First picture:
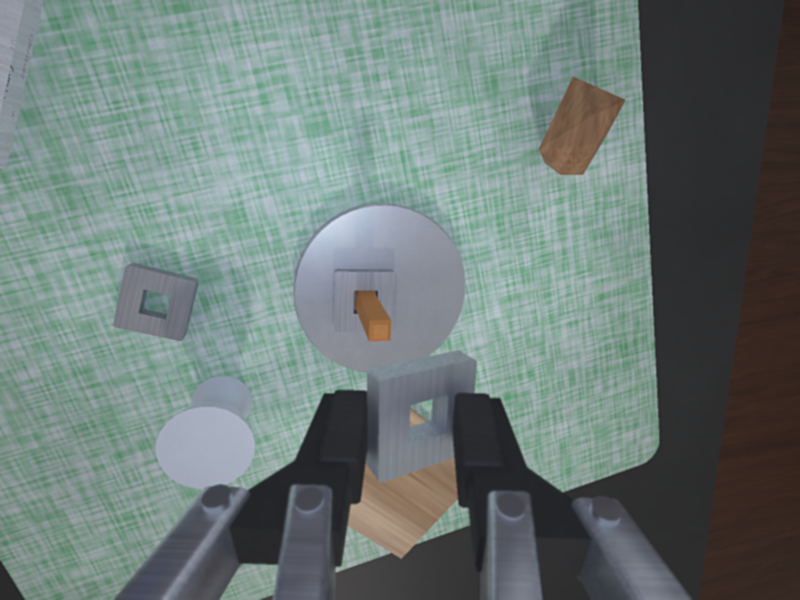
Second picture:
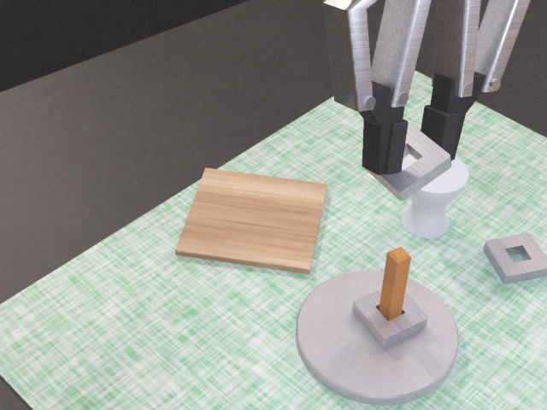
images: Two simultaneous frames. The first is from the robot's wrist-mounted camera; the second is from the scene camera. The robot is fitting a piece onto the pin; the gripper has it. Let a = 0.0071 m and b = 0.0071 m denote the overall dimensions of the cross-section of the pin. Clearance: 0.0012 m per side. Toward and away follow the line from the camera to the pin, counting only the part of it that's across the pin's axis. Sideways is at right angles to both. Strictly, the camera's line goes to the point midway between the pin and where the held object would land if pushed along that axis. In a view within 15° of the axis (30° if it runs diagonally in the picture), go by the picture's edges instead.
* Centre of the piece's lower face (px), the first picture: [414, 406]
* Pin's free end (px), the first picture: [380, 332]
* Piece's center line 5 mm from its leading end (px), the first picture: [426, 417]
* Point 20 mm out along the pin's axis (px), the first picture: [392, 355]
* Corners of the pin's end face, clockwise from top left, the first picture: [373, 325], [388, 324], [387, 338], [373, 339]
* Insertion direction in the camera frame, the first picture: [-0.21, -0.26, 0.94]
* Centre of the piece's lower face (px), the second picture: [407, 167]
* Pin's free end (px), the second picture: [399, 252]
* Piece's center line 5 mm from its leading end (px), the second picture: [405, 158]
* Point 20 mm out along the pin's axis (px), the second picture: [405, 217]
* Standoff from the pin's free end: 44.6 mm
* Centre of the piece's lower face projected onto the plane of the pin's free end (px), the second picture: [394, 249]
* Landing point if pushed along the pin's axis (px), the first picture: [381, 339]

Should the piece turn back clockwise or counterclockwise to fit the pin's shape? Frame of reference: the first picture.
clockwise

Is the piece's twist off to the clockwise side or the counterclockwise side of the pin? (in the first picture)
counterclockwise

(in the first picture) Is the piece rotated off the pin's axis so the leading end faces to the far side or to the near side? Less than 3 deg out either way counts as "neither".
Near side

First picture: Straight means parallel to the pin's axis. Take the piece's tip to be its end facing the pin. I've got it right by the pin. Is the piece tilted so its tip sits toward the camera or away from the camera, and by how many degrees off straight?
Tip toward the camera, 9°

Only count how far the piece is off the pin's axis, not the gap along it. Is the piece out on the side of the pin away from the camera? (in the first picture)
Yes

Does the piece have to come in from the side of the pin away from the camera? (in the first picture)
Yes

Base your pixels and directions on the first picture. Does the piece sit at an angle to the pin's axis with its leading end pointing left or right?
Left

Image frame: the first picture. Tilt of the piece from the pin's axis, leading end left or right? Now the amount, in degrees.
Left, 15 deg
